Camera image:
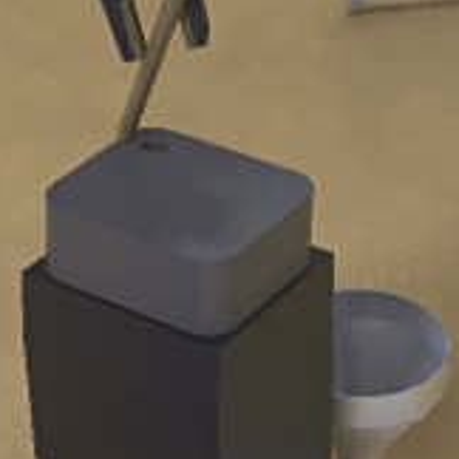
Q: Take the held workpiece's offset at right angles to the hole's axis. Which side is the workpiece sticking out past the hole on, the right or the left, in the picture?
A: left

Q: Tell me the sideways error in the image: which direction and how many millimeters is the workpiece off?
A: Left, 7.7 mm

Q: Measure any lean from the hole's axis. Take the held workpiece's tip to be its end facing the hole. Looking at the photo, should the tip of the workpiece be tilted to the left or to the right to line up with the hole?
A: To the right.

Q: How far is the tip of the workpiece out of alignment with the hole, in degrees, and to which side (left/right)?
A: 13 degrees, left

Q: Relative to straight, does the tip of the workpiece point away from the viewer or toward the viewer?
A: away

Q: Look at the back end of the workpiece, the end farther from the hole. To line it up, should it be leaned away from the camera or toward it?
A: Away
